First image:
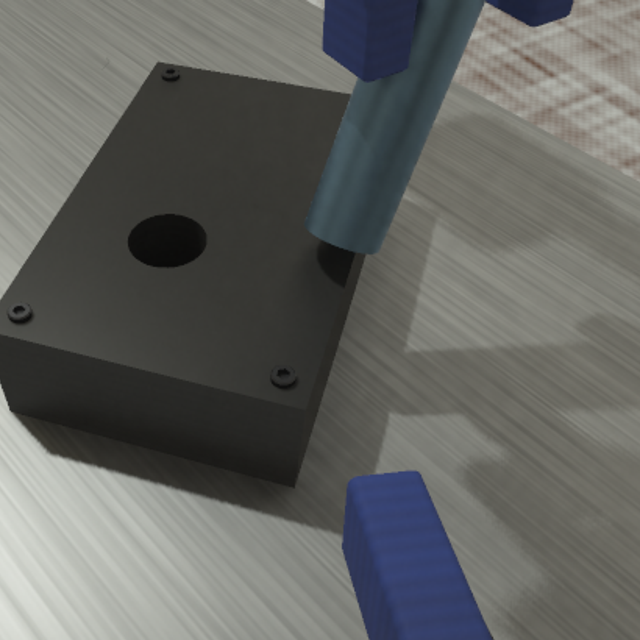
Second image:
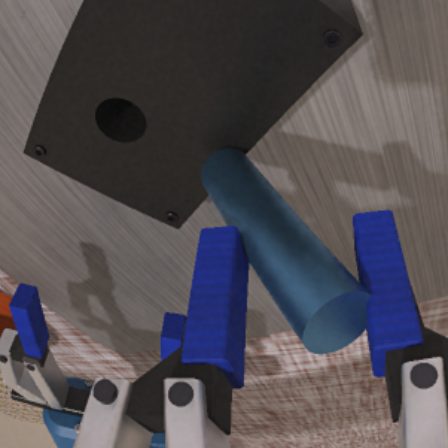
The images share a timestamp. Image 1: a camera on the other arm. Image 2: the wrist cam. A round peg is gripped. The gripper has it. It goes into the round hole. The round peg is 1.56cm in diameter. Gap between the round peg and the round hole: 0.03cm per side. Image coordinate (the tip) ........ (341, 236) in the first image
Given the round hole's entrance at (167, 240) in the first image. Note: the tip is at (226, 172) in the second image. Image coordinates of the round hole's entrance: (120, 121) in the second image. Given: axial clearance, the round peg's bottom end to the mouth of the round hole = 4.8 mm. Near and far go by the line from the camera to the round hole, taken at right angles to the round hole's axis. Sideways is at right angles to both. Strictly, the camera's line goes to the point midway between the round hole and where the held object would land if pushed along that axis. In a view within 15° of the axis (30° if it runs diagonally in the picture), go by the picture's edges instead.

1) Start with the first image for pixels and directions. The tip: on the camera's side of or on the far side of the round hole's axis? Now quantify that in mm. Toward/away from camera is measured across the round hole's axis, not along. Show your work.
The first image: tip at (341, 236), round hole at (167, 240)
The second image: tip at (226, 172), round hole at (120, 121)
Let g be the gap along the axis, d the offset away from the first image's camera, and s the offset to the right in the first image
s ≈ 34.6 mm
In the first image it looks -1.4 mm out along the axis: 0.75 g + 0.66 d - 0.09 s = -1.4
In the second image it looks 0.8 mm out along the axis: 0.67 g - 0.73 d - 0.13 s = 0.8
Solving: g = 4.8 mm, d = -2.9 mm
=> 2.9 mm to the camera's side
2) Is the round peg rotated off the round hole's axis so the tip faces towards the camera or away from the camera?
Towards
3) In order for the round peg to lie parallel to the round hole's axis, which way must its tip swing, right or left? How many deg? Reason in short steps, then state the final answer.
Tip at (341, 236)
30 mm back along its center line: (404, 77)
If it were straight, that would be at (363, 96)
The difference has a component of 49.1 px right
At about 5.93 px/mm, that's 49.1 / 5.93 = 8.3 mm
Its rear end leans asin(8.3 / 30) = 16° that way, so its tip points left
=> 16° right
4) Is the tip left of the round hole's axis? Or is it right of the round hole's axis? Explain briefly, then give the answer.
Tip at (341, 236), round hole at (167, 240)
Gap along the axis ≈ 4.8 mm
Pushed straight in, it lands at (338, 255)
Its miss has a component of 172.0 px right
Scale that way ≈ 4.97 px/mm
Offset = 172.0 / 4.97 = 34.6 mm
=> Right
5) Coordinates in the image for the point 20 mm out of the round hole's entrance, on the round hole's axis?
(161, 156)
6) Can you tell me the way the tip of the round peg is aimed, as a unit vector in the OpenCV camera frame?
[-0.29, 0.82, 0.49]
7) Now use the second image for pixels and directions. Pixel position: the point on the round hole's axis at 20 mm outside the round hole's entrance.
(100, 169)
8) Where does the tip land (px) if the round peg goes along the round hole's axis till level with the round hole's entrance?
(227, 161)
